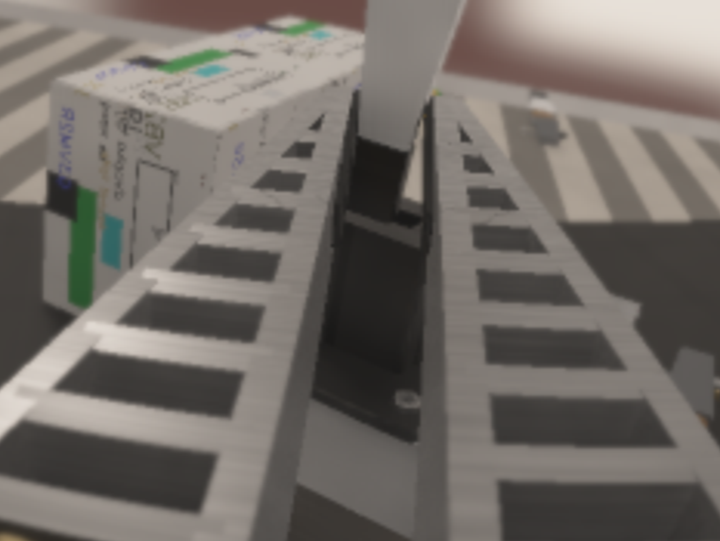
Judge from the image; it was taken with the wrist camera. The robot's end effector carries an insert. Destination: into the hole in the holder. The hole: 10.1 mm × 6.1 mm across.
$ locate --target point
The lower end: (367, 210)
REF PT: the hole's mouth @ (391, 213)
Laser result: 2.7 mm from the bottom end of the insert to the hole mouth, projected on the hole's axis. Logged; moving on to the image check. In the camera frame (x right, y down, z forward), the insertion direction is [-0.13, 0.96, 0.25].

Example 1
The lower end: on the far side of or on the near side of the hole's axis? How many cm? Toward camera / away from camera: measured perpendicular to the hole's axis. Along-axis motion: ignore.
Near side, 0.68 cm
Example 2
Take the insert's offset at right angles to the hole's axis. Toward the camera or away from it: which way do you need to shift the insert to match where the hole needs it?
Away
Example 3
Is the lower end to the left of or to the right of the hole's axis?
Left
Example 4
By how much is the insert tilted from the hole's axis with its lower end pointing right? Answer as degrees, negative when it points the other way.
-3
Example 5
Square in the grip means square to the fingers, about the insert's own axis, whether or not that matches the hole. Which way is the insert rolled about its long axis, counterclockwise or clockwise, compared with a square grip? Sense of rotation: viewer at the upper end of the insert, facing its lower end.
Clockwise
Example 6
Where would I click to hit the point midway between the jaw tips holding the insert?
(392, 111)
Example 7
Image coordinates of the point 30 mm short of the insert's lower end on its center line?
(411, 23)
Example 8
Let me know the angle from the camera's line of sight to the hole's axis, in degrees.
68 degrees
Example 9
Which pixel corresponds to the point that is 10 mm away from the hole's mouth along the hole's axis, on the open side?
(402, 155)
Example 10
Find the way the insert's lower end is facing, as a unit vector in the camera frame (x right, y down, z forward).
[-0.18, 0.93, 0.33]
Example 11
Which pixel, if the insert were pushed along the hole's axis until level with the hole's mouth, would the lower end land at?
(364, 226)
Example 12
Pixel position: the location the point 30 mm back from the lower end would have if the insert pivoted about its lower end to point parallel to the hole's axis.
(399, 16)
